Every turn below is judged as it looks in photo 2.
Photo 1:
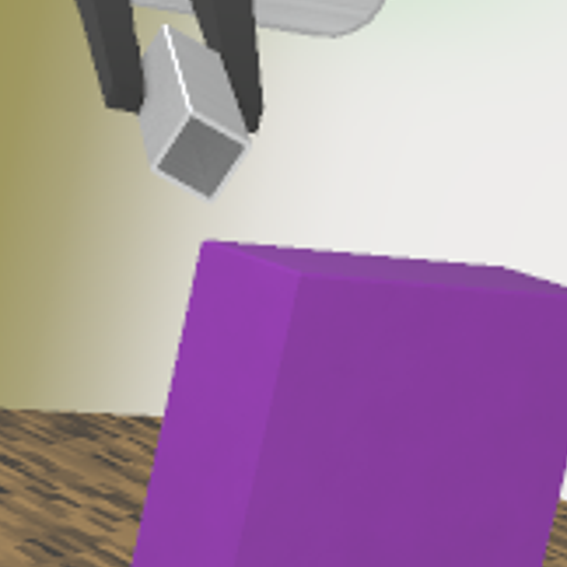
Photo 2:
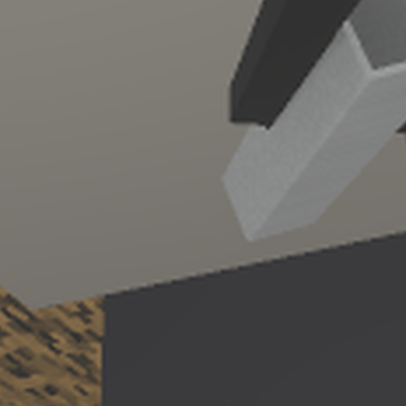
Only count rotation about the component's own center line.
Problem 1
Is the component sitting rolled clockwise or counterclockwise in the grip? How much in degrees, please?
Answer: 20 degrees counterclockwise

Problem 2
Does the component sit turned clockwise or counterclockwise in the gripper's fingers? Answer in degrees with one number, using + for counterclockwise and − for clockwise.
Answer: 20
